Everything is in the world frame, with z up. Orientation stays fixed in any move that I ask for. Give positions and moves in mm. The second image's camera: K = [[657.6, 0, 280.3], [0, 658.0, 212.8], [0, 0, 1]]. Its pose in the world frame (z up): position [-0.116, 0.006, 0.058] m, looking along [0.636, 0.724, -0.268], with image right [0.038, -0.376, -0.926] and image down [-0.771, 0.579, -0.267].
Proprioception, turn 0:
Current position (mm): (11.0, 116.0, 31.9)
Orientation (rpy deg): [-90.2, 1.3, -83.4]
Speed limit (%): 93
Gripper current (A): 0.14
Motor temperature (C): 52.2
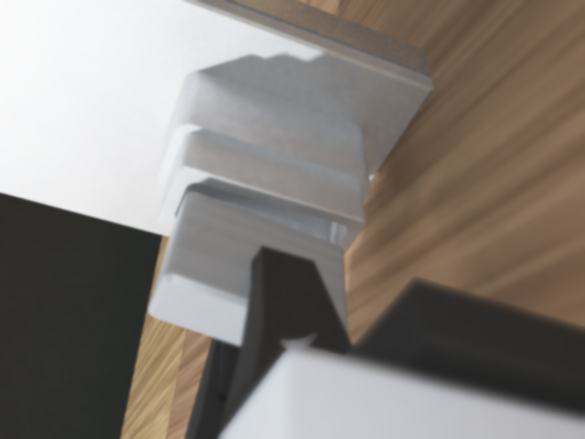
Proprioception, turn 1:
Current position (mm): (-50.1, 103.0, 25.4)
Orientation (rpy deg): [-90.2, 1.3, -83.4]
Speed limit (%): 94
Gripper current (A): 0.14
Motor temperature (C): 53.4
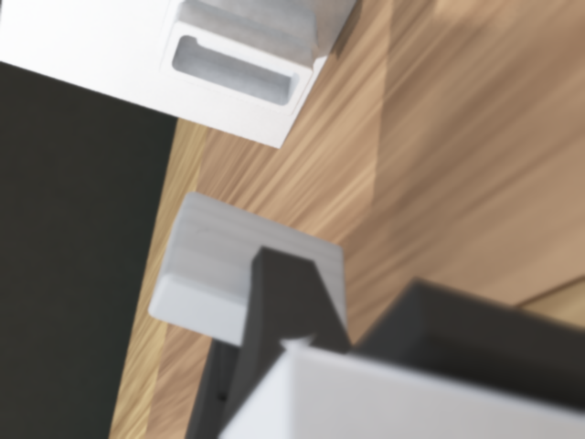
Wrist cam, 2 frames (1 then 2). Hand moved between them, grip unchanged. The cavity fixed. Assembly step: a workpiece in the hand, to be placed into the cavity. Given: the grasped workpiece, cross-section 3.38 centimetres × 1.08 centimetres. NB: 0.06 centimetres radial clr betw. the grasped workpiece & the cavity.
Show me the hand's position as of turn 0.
(11.0, 116.0, 31.9)
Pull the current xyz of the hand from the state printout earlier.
(-50.1, 103.0, 25.4)
